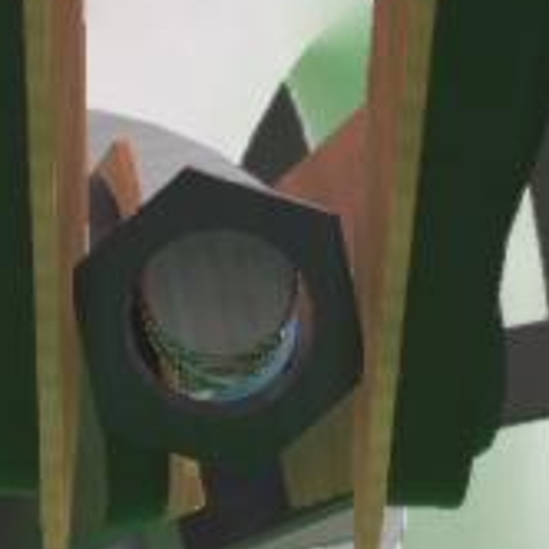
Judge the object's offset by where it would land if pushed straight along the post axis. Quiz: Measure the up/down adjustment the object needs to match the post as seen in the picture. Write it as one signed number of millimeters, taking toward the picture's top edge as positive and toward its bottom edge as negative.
+2 mm
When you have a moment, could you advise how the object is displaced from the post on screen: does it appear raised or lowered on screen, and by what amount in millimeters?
Lowered, 2 mm
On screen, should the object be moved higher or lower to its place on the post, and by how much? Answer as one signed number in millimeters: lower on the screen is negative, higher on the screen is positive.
+2 mm
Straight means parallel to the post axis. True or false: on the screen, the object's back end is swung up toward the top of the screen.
False
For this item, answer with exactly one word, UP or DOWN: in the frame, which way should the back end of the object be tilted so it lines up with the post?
UP
